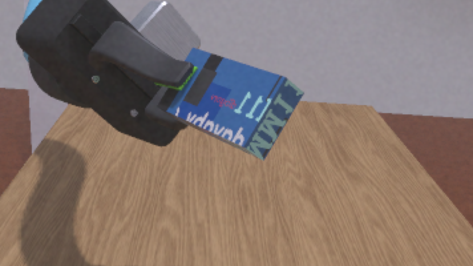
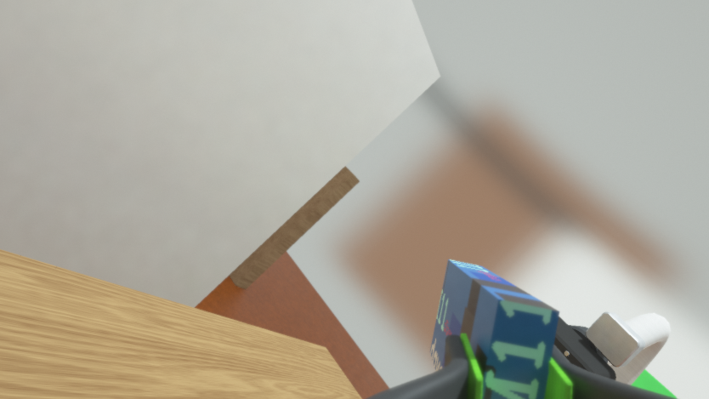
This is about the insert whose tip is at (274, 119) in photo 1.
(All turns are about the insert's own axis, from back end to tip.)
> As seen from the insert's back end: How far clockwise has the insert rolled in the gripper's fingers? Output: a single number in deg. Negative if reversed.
+9
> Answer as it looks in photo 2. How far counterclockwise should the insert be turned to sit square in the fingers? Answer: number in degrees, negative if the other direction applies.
+9
